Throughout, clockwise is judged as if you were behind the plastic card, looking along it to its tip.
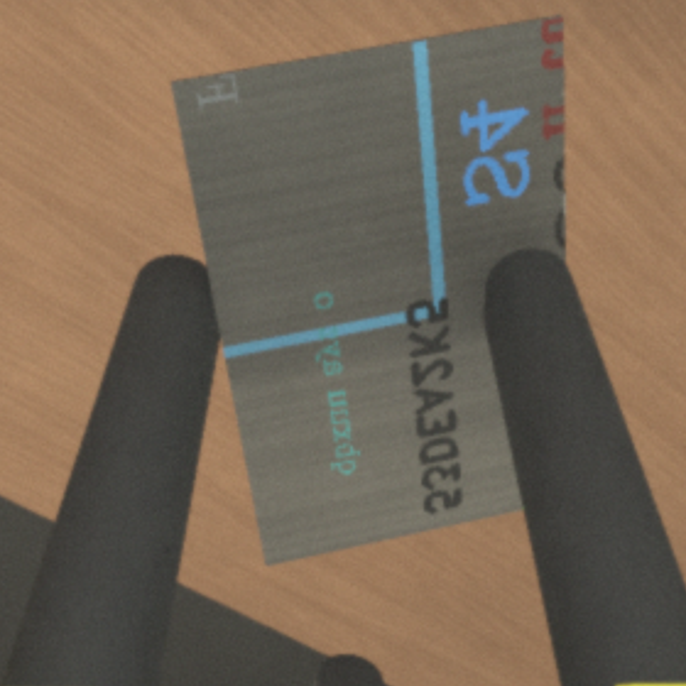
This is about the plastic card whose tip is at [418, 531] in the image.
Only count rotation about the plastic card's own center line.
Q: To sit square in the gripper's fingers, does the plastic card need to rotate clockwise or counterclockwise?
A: clockwise
